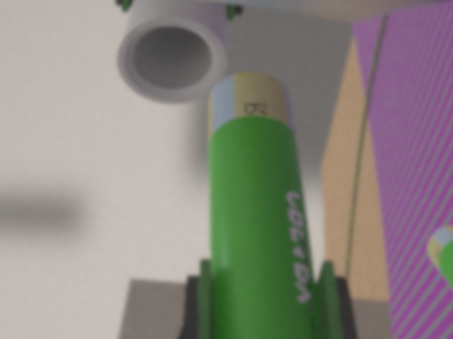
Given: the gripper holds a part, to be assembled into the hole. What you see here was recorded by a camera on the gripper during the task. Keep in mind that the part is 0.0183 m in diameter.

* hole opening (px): x=171, y=63
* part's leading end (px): x=249, y=101
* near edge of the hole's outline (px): x=170, y=29
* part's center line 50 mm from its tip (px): x=264, y=303
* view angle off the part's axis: 42 degrees
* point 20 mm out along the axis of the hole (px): x=164, y=115
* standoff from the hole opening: 12.5 mm
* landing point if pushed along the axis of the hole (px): x=247, y=70
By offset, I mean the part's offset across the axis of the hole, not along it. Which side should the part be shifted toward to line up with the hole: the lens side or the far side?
the lens side
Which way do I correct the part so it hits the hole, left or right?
left
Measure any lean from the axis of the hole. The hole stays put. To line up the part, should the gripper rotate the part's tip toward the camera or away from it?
Rotate the tip 3° away from the camera.
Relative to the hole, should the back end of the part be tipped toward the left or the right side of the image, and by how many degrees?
Toward the left side, 2 degrees
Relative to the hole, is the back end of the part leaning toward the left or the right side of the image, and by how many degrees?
Toward the right side, 2 degrees
